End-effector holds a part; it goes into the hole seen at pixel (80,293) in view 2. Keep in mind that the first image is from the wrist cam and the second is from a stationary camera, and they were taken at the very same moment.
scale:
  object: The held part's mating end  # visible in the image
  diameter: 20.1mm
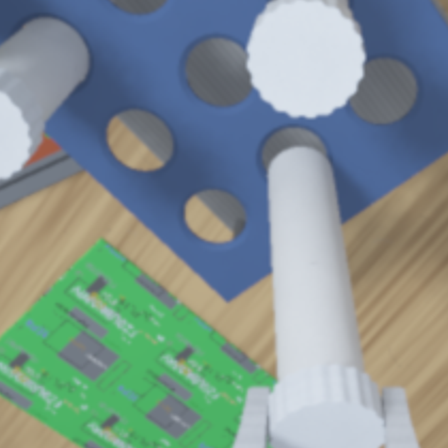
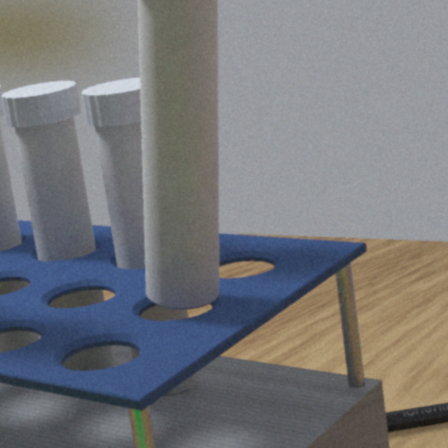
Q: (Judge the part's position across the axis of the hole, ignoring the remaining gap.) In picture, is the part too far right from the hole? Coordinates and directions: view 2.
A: Yes
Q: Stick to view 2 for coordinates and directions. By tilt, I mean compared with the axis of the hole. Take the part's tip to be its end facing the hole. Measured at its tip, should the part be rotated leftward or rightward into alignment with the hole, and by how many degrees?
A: Rightward, 7°
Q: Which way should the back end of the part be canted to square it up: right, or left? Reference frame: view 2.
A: It should be canted left.
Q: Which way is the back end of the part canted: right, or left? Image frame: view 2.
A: It's canted right.
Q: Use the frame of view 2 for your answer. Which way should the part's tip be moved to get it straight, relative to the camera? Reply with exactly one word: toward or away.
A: toward
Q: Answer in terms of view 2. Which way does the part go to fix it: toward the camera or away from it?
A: Away from the camera, 24.4 mm.
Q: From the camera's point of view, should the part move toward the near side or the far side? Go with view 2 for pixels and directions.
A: Toward the far side.
